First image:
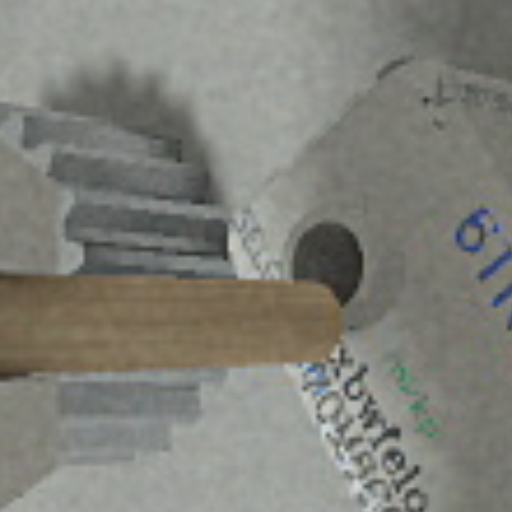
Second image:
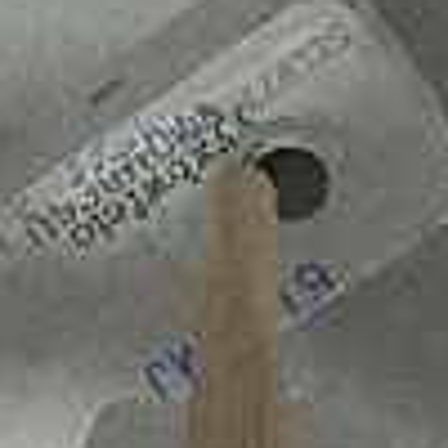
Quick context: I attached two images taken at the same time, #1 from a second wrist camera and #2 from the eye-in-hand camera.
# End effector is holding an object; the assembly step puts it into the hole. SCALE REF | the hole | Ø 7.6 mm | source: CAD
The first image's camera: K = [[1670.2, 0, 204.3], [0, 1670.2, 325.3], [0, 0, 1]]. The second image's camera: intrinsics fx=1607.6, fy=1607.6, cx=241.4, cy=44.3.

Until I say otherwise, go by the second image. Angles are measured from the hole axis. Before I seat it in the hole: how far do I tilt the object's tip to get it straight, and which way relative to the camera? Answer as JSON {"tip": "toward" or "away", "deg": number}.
{"tip": "away", "deg": 2.0}
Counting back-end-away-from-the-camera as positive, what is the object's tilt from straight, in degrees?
2.0 degrees
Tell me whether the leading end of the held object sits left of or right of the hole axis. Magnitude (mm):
left, 5 mm
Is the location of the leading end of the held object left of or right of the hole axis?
left
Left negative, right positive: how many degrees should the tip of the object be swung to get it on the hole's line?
-2.8°
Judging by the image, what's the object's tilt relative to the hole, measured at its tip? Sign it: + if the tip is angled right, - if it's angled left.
2.8°
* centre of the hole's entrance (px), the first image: [326, 266]
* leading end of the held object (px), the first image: [308, 322]
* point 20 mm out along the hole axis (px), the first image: [160, 249]
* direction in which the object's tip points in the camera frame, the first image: [0.64, -0.01, 0.77]
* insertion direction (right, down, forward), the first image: [0.67, 0.04, 0.74]
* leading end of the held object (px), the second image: [238, 198]
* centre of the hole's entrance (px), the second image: [288, 185]
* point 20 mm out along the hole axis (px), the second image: [306, 286]
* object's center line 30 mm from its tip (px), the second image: [236, 384]
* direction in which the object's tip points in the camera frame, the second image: [0.00, -0.36, 0.93]
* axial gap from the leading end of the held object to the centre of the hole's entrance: 2 mm
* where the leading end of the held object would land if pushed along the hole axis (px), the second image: [237, 187]
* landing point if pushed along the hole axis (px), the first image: [326, 323]
